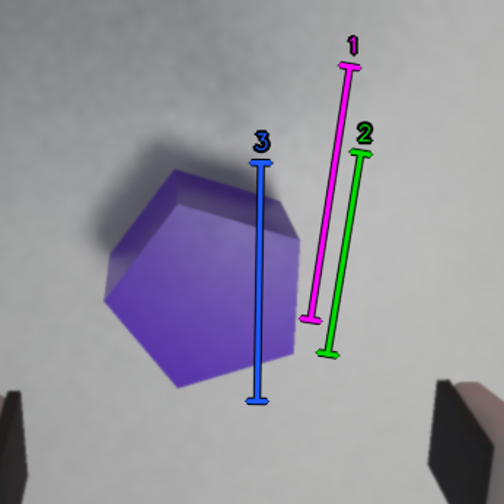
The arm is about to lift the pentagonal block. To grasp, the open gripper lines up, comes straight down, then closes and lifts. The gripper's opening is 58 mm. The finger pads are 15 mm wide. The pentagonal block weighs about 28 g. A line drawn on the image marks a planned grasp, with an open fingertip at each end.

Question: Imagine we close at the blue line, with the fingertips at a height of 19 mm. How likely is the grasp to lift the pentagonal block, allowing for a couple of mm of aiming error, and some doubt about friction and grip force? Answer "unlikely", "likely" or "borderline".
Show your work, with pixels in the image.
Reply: Open fingertips: (260, 162) and (257, 401)
Way in: clear.
The fingers overlap it by 6 mm from their tips.
Width at the pads: 35 mm
Once gripped, the pads press on it about 20° from head-on.
Weight: about 28 g
Center of mass: (206, 275), 11 mm horizontally from the middle of where it's gripped
The pads can hold that.
Answer: likely
